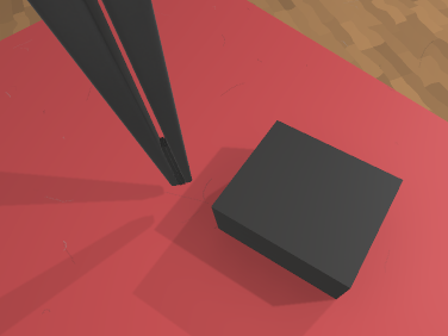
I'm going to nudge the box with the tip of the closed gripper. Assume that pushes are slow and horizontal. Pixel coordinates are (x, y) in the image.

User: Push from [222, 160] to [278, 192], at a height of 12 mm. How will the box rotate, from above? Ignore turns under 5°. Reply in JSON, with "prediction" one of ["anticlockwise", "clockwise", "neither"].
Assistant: {"prediction": "neither"}

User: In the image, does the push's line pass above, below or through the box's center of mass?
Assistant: Through it

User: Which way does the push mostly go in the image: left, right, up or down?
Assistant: right
